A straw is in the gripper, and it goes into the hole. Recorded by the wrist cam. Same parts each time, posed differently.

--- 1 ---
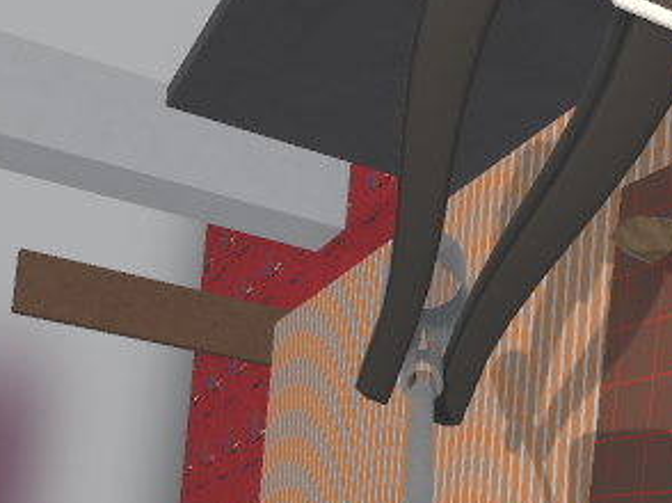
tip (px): [421, 393]

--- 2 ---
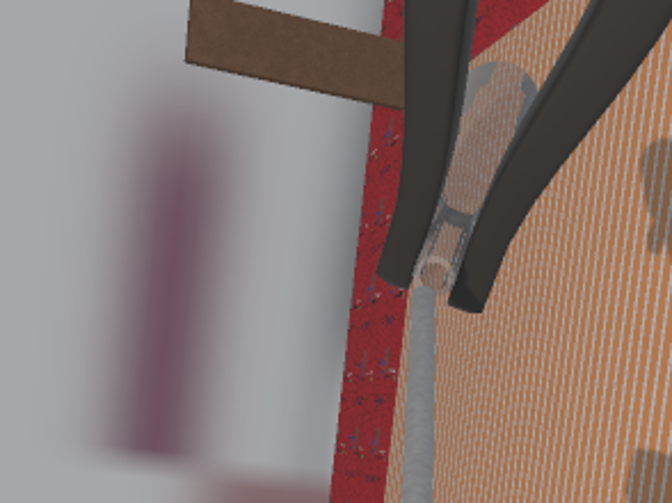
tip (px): [423, 296]

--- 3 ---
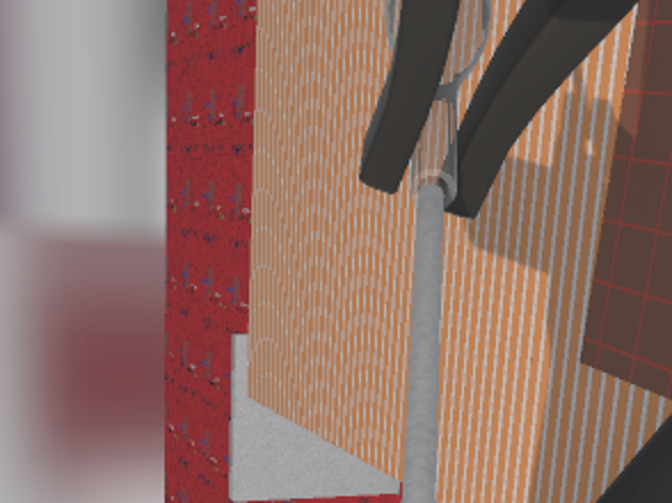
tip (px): [430, 195]

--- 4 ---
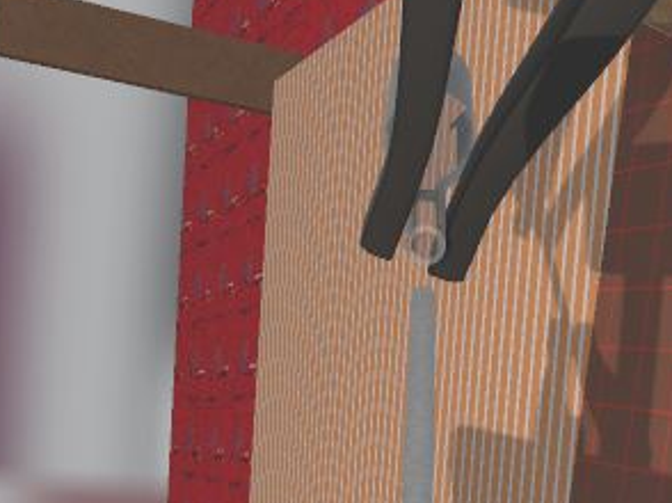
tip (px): [423, 296]
